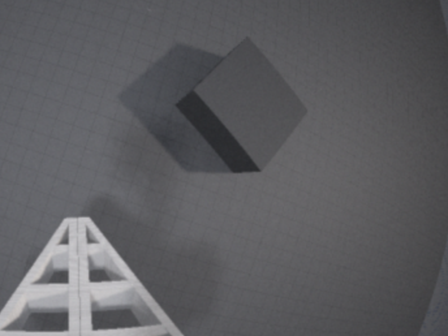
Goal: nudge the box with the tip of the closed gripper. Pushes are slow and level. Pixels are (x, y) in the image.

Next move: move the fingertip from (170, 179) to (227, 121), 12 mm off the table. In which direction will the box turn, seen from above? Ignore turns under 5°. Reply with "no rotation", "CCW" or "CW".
no rotation
